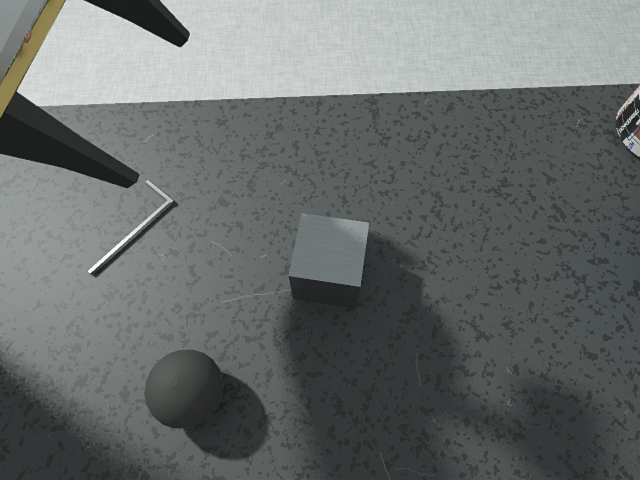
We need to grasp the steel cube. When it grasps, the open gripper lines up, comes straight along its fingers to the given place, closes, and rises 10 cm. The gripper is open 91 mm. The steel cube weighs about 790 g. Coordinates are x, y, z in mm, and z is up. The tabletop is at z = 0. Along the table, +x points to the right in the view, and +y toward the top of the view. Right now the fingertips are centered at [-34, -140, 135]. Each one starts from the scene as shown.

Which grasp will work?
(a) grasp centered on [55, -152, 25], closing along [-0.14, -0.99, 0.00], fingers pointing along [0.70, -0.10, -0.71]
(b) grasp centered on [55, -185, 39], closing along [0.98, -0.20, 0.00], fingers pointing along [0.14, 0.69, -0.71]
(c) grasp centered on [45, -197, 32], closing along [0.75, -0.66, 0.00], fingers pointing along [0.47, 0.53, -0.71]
(b)

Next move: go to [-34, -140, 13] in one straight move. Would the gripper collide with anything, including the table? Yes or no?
No

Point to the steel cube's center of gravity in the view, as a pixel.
[329, 262]

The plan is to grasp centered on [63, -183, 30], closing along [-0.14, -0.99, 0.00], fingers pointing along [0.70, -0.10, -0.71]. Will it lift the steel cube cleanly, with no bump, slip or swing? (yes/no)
yes

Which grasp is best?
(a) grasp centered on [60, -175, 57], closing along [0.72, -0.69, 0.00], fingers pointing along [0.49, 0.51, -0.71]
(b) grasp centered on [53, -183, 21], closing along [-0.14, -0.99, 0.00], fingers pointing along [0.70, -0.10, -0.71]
(b)
